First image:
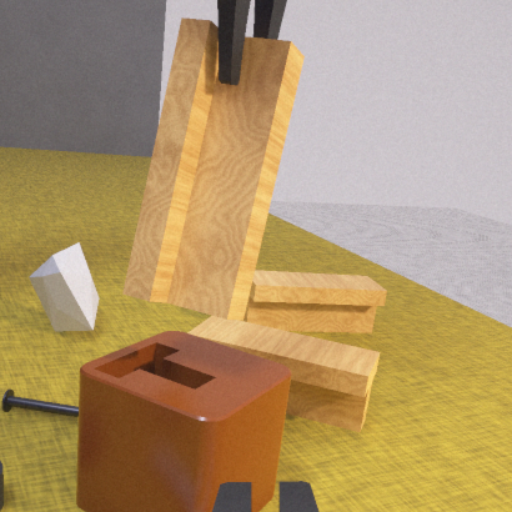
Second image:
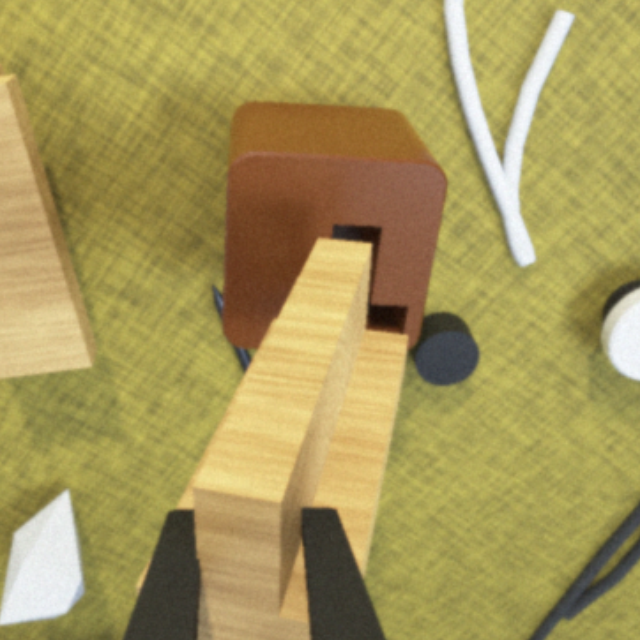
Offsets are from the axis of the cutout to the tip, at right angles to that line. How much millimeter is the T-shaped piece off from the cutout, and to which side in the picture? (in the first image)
8.3 mm to the right
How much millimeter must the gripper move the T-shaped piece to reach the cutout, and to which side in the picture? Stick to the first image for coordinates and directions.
8.3 mm to the left
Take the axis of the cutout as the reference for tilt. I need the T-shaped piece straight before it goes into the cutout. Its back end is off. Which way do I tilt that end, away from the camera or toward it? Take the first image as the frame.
Toward the camera.
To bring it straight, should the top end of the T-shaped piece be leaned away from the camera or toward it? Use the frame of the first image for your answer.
Lean it 13.9 degrees toward the camera.
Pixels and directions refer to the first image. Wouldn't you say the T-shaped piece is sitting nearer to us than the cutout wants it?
No
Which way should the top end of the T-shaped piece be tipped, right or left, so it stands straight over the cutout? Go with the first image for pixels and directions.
It should be tipped left.
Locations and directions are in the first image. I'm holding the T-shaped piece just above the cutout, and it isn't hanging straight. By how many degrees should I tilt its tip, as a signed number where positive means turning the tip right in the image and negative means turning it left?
7.8°
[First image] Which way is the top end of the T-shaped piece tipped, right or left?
It's tipped right.
